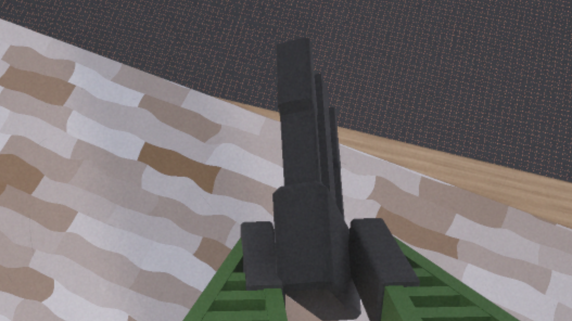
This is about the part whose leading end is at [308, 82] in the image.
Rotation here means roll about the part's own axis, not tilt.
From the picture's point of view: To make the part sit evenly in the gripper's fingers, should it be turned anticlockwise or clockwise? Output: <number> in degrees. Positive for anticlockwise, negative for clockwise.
-18.5

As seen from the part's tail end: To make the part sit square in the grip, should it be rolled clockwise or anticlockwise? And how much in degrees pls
clockwise, 18.5 degrees

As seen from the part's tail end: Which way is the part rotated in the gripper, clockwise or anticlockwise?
anticlockwise

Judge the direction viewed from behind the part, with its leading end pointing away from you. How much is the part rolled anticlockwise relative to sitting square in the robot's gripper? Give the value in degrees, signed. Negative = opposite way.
18.5
